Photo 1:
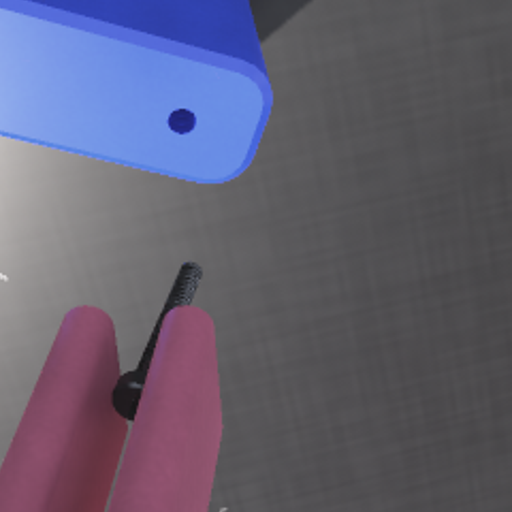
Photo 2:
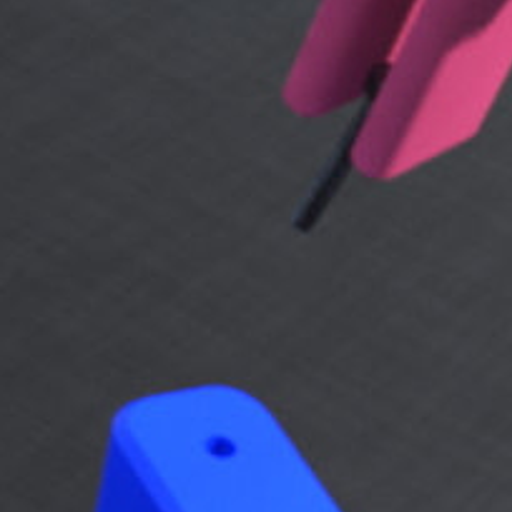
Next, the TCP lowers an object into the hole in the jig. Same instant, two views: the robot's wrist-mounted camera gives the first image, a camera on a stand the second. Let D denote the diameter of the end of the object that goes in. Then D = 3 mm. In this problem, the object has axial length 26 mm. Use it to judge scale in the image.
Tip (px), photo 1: [191, 270]
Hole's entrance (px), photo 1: [182, 121]
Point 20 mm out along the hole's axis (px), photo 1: [187, 184]
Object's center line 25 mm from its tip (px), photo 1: [136, 401]
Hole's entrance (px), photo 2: [220, 447]
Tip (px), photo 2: [300, 223]
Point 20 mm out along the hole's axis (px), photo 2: [248, 325]
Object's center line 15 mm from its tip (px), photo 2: [354, 140]
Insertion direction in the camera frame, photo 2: [-0.14, 0.72, 0.68]
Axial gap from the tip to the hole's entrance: 33.5 mm
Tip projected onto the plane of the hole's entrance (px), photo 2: [250, 433]
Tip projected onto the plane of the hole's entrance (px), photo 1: [182, 152]

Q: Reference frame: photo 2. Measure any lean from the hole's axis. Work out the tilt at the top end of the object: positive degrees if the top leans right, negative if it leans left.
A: +14.8°

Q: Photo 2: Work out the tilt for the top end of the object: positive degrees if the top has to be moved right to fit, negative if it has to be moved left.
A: -14.8°

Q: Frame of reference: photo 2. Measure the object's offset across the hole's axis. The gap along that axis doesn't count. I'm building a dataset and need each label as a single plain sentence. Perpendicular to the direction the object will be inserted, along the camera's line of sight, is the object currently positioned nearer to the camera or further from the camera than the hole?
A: It is positioned further from the camera.

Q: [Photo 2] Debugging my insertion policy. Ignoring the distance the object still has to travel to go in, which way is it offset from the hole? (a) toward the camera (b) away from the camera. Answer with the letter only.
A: b

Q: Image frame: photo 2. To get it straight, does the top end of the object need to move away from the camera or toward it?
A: Away

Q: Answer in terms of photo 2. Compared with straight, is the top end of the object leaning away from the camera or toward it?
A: Toward

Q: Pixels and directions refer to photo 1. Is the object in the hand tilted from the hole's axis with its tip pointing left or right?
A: Right

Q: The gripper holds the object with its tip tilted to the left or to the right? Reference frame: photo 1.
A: The tip is tilted to the right.
